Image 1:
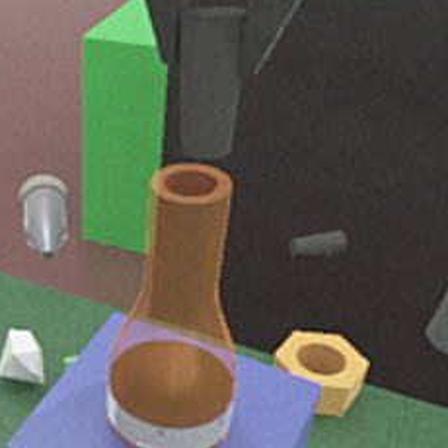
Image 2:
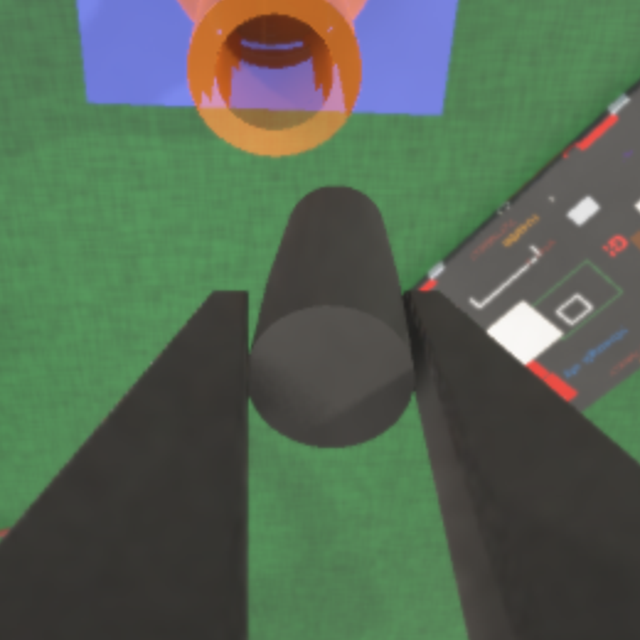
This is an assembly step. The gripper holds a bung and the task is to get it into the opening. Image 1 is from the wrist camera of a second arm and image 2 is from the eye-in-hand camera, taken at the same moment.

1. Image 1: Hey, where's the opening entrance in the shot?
(190, 183)
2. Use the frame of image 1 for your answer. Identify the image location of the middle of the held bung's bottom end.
(205, 150)
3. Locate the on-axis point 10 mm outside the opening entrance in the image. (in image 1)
(194, 149)
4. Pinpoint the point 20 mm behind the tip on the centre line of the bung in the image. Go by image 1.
(211, 65)
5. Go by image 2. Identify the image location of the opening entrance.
(274, 74)
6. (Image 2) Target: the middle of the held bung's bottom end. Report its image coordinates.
(335, 231)
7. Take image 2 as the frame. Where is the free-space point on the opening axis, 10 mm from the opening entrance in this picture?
(275, 106)
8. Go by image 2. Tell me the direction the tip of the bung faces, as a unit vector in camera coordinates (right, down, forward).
[0.03, -0.51, 0.86]
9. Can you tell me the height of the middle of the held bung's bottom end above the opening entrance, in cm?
1.7
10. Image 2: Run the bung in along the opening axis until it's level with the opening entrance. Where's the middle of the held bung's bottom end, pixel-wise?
(327, 167)
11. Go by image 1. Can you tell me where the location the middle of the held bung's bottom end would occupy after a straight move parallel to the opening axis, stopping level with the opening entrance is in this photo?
(199, 210)
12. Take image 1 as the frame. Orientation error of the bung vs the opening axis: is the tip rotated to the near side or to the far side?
Near side
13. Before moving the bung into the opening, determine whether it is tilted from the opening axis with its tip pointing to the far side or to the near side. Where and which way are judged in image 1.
Near side
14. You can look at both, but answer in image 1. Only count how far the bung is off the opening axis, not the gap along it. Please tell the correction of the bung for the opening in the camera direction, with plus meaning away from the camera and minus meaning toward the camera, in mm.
+13 mm
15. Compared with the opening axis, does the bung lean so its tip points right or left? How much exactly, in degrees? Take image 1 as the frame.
2.8° right
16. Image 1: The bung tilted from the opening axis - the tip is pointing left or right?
Right
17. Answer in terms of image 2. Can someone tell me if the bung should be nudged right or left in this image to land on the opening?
It should be nudged left.
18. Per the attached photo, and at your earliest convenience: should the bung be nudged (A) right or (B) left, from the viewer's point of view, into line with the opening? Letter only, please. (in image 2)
B
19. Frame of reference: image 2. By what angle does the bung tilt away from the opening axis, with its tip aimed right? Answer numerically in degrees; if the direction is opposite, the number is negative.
+4.2
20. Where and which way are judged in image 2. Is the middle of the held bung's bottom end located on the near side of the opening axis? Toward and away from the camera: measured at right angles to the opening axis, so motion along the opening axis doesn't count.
No
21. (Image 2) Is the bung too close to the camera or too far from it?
Too far
